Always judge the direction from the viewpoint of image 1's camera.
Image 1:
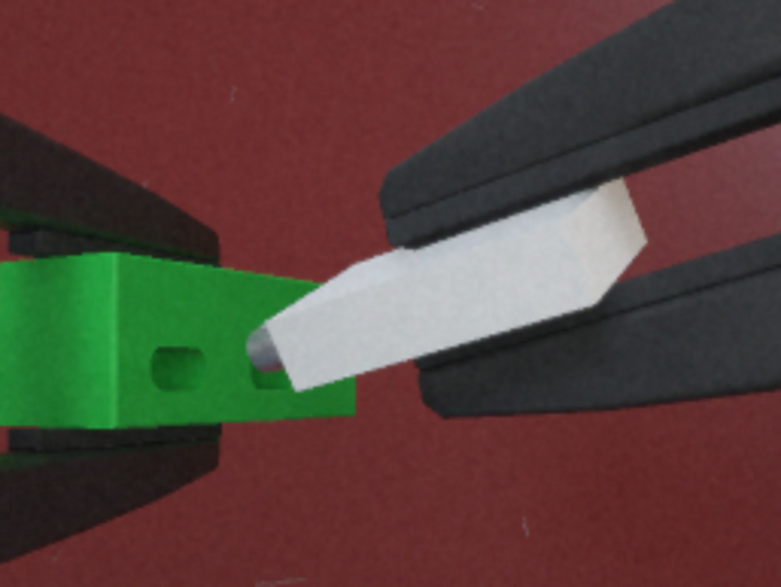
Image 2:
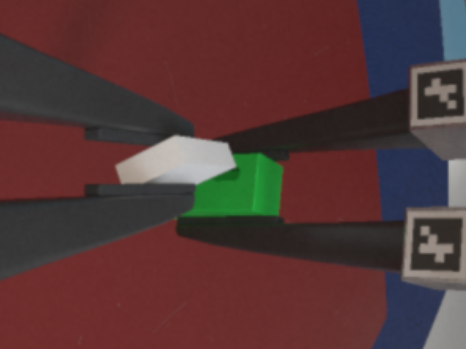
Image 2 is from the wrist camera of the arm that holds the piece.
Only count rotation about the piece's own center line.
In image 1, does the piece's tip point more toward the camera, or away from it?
Away
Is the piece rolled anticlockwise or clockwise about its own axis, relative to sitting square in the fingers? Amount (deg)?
Anticlockwise, 22°
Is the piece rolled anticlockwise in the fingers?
Yes
